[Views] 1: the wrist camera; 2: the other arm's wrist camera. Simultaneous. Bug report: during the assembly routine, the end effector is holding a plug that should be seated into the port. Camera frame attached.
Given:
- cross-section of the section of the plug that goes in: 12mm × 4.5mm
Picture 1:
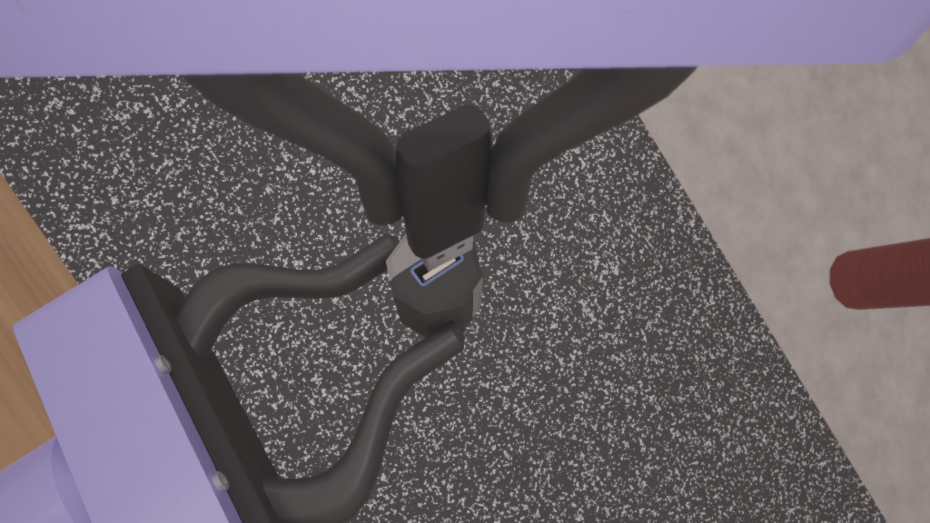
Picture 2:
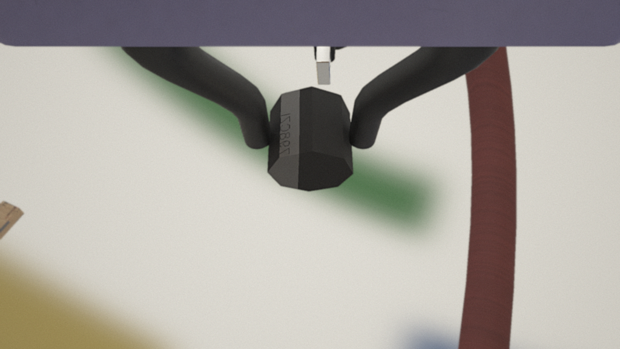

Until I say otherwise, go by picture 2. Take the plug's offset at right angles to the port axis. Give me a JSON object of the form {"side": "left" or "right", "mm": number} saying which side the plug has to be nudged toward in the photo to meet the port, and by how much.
{"side": "left", "mm": 5}
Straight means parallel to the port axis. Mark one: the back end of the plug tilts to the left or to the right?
right
